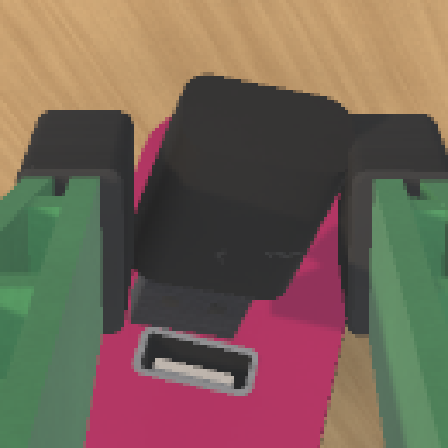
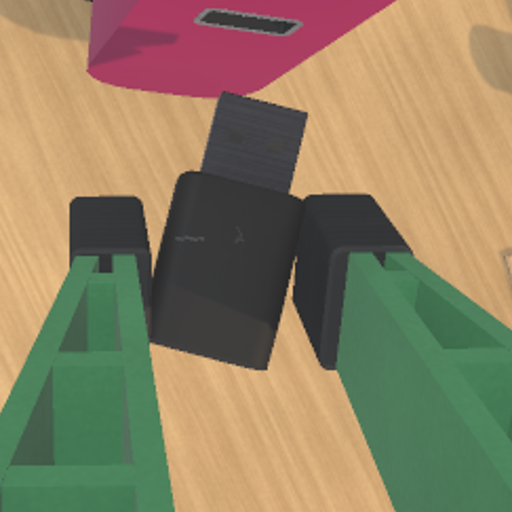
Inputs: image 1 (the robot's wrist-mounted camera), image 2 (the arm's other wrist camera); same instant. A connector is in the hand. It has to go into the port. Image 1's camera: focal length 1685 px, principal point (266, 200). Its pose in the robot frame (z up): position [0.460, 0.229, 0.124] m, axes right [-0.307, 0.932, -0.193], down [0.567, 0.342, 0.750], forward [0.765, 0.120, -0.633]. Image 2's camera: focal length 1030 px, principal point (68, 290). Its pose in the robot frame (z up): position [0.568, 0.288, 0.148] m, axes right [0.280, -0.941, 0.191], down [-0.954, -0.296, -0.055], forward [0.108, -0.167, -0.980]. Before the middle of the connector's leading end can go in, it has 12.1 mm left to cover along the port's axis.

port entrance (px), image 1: (196, 361)
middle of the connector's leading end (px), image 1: (182, 315)
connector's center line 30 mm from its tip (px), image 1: (255, 153)
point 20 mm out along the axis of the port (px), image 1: (209, 260)
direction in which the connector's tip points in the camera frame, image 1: [-0.28, 0.58, 0.76]
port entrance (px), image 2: (248, 22)
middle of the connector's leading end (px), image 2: (262, 105)
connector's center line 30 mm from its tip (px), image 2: (209, 319)
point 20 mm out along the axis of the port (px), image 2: (238, 164)
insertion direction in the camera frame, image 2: [0.08, -0.99, 0.07]
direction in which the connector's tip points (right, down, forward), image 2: [0.25, -0.96, 0.09]
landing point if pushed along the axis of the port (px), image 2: (268, 18)
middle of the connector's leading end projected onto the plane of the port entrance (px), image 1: (175, 374)
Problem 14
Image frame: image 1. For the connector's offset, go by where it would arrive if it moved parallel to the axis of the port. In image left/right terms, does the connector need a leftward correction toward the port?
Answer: No
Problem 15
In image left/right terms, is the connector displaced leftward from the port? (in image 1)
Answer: Yes
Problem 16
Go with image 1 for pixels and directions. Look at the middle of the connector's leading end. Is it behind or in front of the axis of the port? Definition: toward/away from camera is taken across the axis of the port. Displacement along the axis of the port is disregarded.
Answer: in front
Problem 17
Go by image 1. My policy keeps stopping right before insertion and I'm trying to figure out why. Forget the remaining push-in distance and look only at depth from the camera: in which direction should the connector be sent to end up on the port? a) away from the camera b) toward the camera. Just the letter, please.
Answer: a
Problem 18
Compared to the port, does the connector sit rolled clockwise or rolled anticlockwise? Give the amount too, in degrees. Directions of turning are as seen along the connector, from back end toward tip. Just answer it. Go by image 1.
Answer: anticlockwise, 11°
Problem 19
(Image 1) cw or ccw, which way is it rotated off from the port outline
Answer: ccw
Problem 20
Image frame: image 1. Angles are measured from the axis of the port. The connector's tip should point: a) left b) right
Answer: b
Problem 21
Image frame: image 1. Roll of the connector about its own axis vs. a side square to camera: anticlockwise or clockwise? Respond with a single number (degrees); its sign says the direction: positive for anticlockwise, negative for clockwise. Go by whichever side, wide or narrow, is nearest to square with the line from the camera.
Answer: 18
